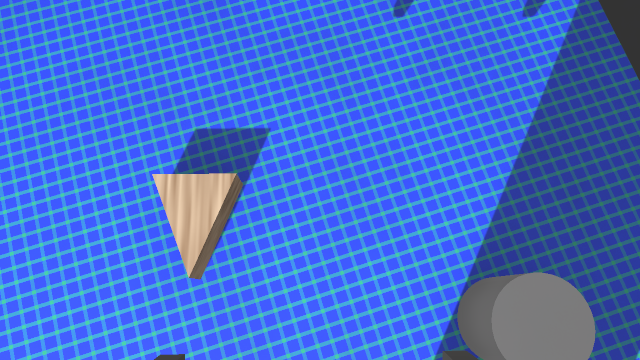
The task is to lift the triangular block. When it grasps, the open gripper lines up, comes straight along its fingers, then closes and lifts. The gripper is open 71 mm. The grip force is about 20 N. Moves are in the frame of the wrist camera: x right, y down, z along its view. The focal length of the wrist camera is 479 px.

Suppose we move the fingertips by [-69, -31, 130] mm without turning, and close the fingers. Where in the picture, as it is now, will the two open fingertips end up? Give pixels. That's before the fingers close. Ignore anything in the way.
[125, 214] and [255, 213]

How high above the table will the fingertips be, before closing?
19 mm

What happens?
It's held firmly, and lifts cleanly.

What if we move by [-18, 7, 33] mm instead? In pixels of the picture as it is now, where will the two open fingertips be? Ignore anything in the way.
[158, 345] and [365, 343]

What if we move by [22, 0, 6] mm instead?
[267, 351] and [512, 348]

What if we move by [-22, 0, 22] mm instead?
[137, 334] and [358, 332]
